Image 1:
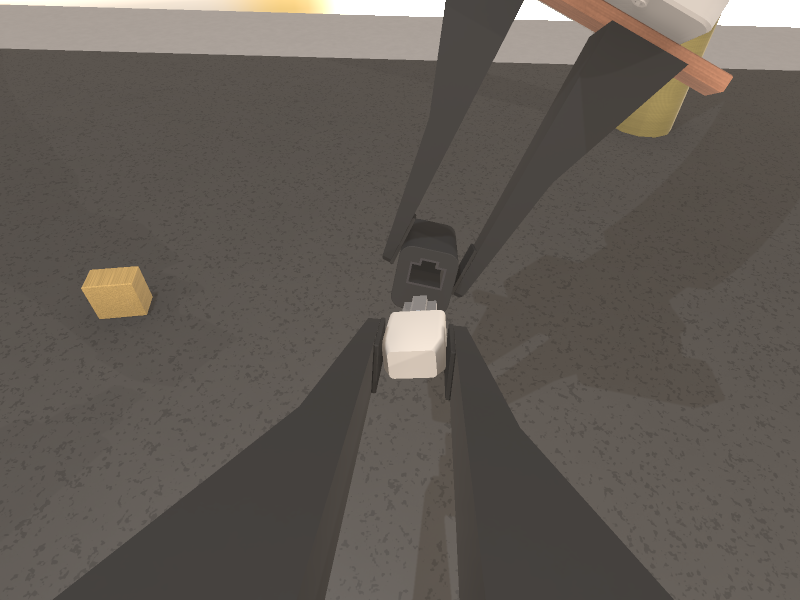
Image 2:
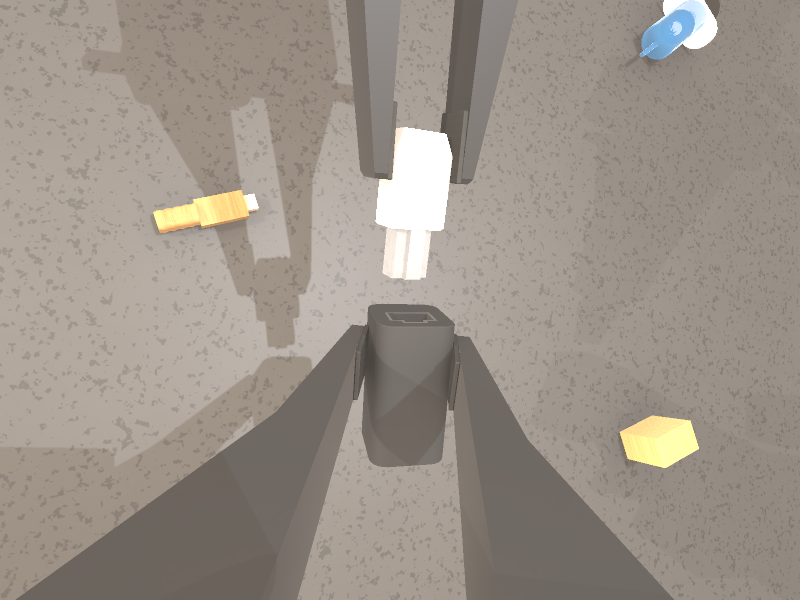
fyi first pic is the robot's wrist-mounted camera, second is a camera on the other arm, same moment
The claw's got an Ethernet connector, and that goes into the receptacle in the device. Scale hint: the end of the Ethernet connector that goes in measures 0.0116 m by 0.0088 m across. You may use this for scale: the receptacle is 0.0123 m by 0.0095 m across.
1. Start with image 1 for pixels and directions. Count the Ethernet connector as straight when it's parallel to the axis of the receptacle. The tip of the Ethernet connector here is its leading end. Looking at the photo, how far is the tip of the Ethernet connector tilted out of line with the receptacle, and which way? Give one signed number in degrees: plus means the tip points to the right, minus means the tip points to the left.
2°

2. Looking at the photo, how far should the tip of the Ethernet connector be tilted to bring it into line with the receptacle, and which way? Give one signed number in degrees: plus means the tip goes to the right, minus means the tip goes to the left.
-2°

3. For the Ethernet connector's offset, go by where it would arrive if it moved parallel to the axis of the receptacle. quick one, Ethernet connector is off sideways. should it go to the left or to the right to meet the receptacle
to the right

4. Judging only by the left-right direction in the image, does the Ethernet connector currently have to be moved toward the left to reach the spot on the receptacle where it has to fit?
No

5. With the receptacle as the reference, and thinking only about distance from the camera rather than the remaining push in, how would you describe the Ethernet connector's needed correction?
Closer to the camera

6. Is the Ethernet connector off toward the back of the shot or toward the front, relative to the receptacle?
Toward the back

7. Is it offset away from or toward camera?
Away

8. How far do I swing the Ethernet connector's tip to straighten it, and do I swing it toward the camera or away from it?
3°, toward the camera

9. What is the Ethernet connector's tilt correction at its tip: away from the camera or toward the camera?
The tip needs 3° toward the camera.

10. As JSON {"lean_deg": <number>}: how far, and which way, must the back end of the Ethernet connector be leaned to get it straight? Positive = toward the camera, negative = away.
{"lean_deg": -3}

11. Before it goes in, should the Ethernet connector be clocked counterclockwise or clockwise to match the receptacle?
clockwise

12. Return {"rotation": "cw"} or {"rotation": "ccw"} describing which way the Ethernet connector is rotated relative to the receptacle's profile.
{"rotation": "ccw"}

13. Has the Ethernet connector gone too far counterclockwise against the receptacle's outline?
Yes
